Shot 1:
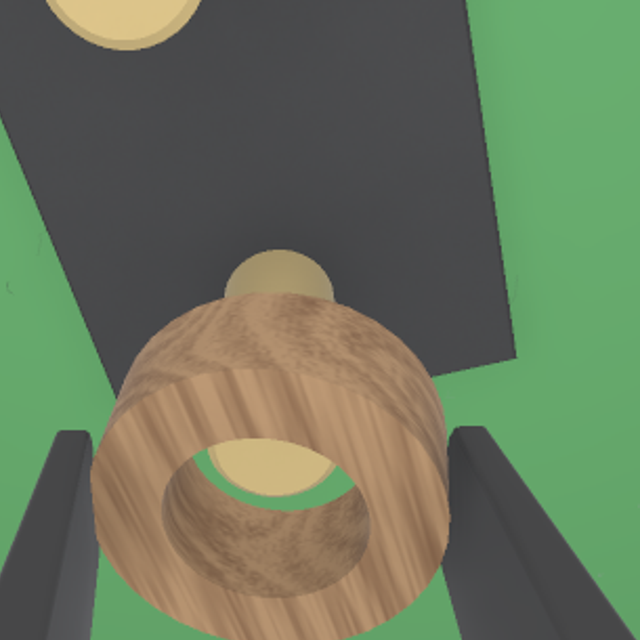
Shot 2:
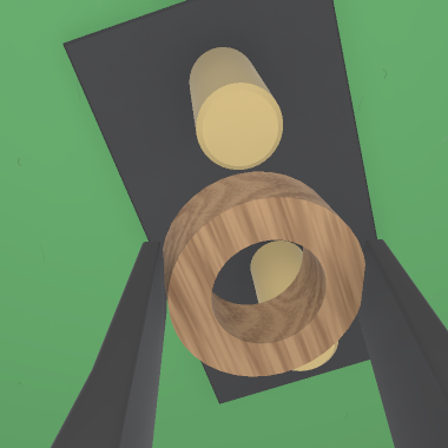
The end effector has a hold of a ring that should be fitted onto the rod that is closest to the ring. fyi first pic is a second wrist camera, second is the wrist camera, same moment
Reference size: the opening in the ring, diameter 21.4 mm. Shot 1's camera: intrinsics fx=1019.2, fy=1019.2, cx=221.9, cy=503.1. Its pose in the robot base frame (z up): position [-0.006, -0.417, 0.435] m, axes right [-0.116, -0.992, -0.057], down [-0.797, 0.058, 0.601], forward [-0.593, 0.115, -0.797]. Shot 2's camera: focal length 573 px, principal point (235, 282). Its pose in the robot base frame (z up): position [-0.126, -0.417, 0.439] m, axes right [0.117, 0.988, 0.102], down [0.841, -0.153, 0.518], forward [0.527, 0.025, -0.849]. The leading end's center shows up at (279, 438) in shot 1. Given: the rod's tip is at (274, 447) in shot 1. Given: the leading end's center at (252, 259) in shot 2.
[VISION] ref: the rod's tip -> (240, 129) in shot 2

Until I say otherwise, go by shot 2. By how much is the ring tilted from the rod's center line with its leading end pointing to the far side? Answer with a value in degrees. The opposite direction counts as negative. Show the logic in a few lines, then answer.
Leading end at (252, 259)
10 mm back along its center line: (263, 282)
If it were straight, that would be at (259, 284)
The difference has a component of 1.2 px to the near side
At about 4.48 px/mm, that's 1.2 / 4.48 = 0.3 mm
Its back end leans asin(0.3 / 10) = 2° that way, so its leading end points to the far side
Answer: +2
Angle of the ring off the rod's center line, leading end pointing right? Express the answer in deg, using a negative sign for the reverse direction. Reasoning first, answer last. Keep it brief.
Leading end at (252, 259)
10 mm back along its center line: (263, 282)
If it were straight, that would be at (259, 284)
The difference has a component of 5.2 px right
At about 5.32 px/mm, that's 5.2 / 5.32 = 1.0 mm
Its back end leans asin(1.0 / 10) = 6° that way, so its leading end points left
Answer: -6
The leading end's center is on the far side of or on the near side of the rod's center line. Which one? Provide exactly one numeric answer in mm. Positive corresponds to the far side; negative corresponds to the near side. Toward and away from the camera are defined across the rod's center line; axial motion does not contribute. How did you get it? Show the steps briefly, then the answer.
Shot 2: leading end at (252, 259), rod at (240, 129)
Shot 1: leading end at (279, 438), rod at (274, 447)
Let g be the gap along the axis, d the offset away from shot 2's camera, and s the offset to the right in shot 2
s ≈ -5.6 mm
In shot 2 it looks 24.6 mm out along the axis: 0.3 g + 0.95 d + 0.07 s = 24.6
In shot 1 it looks -1.1 mm out along the axis: 0.56 g - 0.8 d + 0.23 s = -1.1
Solving: g = 26.1 mm, d = 18.1 mm
Answer: +18.1
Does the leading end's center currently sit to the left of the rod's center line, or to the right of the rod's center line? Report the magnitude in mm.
5.6 mm left
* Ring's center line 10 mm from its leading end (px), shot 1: (269, 494)
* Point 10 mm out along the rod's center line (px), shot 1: (273, 488)
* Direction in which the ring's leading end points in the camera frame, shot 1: [0.14, -0.64, 0.76]
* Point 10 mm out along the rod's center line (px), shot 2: (245, 143)
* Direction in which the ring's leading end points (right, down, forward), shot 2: [-0.19, -0.46, 0.87]
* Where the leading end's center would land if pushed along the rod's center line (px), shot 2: (238, 206)
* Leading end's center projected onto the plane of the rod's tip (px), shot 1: (281, 329)
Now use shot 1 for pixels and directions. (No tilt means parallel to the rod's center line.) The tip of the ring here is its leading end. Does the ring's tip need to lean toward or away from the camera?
It needs to lean away from the camera.
